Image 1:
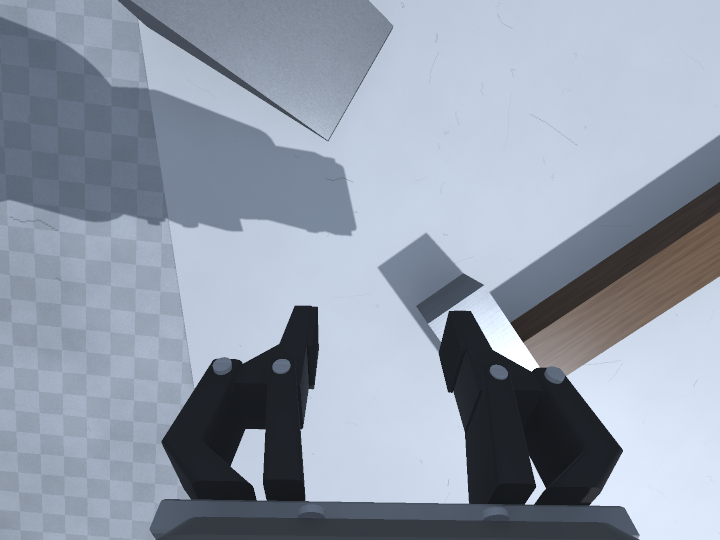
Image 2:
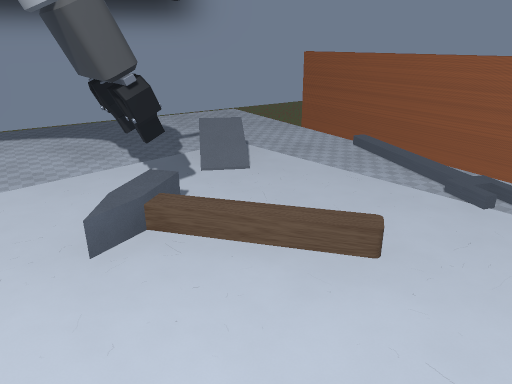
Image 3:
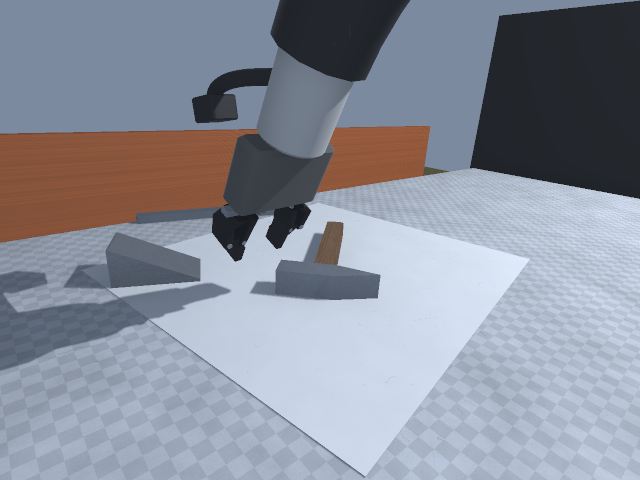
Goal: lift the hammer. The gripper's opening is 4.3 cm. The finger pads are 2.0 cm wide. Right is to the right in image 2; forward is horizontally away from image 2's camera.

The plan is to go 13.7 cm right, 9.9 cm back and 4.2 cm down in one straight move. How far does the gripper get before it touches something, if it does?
About 13.8 cm
